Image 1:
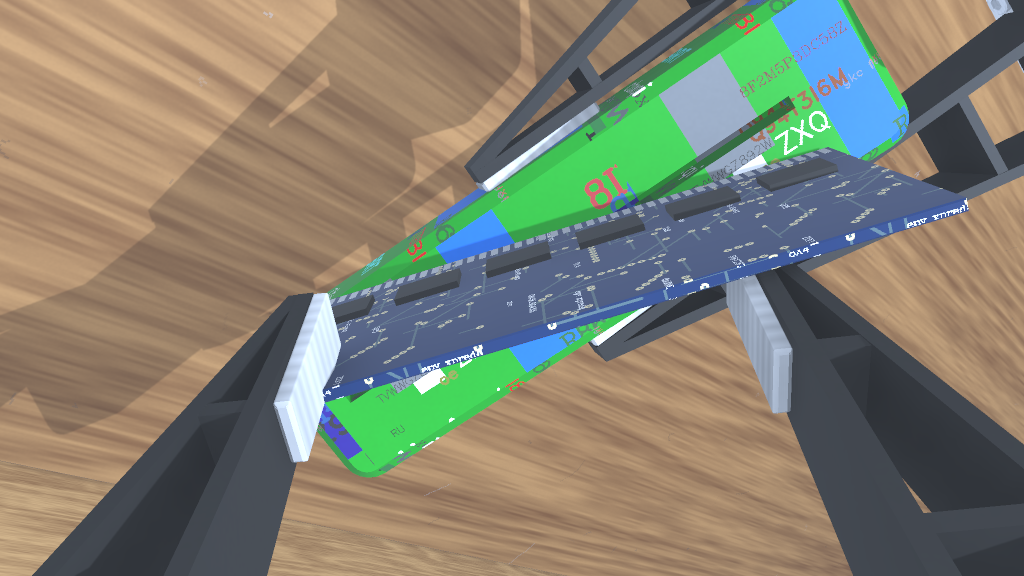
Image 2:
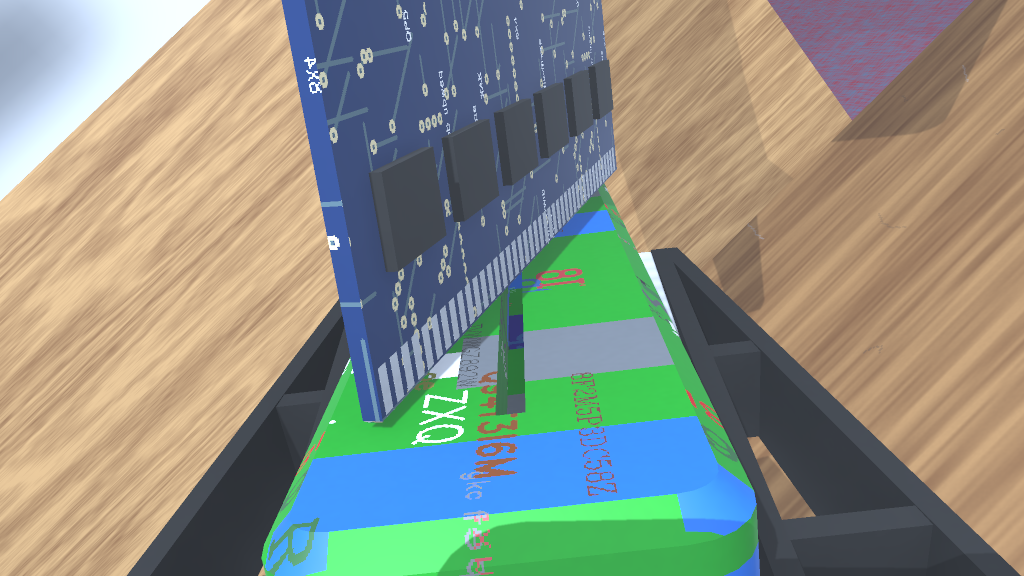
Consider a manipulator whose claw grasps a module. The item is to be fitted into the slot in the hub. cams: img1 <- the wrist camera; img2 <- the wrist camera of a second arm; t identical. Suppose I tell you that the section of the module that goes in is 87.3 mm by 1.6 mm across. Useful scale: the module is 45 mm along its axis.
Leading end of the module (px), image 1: [564, 232]
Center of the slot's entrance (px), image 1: [559, 256]
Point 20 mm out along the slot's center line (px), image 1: [567, 290]
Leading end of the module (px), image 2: [537, 249]
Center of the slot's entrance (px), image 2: [512, 252]
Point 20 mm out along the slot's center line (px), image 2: [489, 81]
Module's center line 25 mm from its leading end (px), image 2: [510, 25]
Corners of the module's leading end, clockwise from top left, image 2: [604, 173], [614, 173], [395, 410], [375, 410]
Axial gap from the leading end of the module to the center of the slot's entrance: 0.8 mm
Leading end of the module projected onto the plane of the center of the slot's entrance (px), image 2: [538, 256]
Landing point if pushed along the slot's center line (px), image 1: [564, 231]

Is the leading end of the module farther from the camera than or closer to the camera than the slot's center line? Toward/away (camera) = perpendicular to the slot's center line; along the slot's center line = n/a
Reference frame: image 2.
Closer

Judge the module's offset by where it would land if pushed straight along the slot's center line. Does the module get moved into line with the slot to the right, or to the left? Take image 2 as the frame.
left

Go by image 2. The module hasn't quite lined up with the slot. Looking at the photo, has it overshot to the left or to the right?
It has overshot to the right.

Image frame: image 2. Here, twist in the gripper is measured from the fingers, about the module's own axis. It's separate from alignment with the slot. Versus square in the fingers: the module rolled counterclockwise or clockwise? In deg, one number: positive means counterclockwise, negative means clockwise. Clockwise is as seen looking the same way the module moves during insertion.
+10

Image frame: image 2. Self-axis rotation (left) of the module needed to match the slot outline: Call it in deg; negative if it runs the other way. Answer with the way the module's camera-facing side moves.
-17

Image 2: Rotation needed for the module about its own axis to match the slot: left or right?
Right

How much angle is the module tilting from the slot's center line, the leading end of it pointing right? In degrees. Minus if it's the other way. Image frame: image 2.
0

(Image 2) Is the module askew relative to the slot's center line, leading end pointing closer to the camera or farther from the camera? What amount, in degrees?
0 degrees
